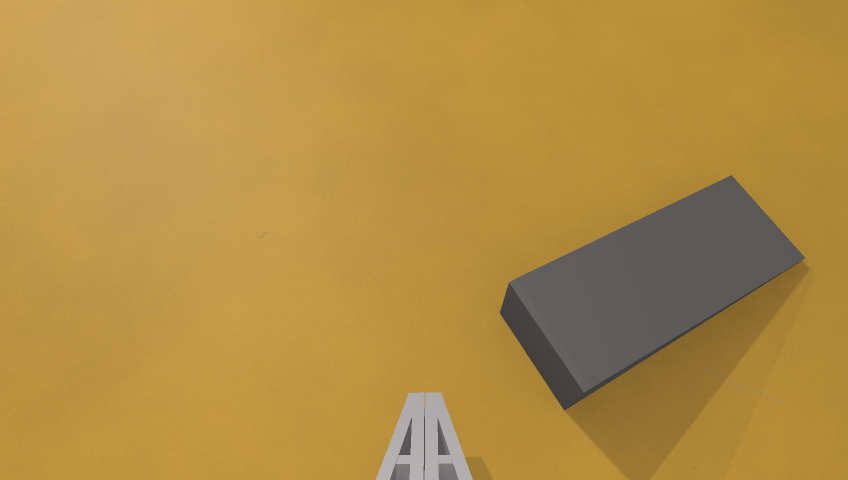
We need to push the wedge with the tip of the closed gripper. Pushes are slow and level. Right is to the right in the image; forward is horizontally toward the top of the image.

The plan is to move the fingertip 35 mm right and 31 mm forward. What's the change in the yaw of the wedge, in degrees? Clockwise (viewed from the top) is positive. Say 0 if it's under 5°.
14
